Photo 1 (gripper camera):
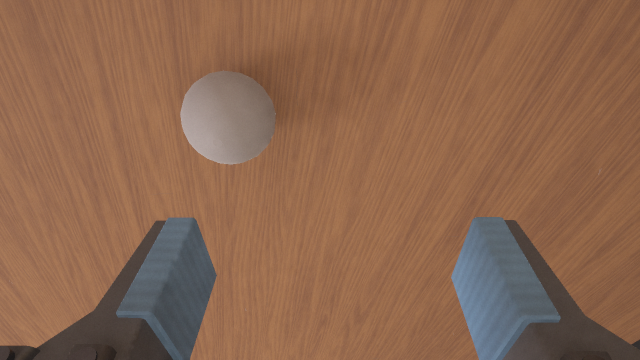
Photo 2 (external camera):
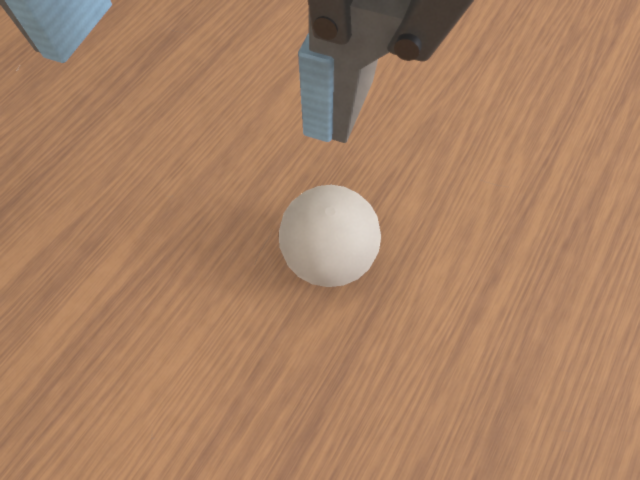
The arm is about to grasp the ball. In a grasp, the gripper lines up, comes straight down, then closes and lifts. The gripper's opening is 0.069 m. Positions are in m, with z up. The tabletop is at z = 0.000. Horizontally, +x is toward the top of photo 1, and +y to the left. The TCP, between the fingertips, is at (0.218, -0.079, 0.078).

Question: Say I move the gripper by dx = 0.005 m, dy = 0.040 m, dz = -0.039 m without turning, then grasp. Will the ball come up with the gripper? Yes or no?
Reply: No
